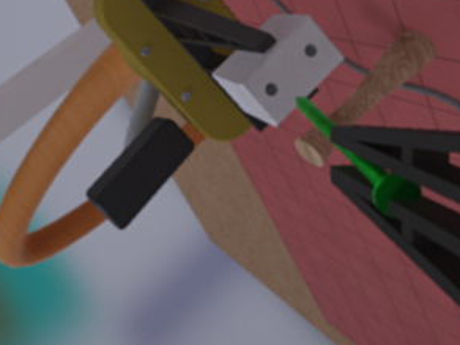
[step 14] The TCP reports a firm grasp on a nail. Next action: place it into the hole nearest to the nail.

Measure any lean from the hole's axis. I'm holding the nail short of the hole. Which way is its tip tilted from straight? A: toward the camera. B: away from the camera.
B
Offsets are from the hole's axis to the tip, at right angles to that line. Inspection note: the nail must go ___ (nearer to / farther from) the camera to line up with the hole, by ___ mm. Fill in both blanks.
Farther from, 1 mm
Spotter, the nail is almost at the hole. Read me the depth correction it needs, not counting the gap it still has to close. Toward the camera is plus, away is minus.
-1 mm
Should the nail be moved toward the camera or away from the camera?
away from the camera
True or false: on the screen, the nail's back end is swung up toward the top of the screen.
False
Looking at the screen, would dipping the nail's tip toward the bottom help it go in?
Yes
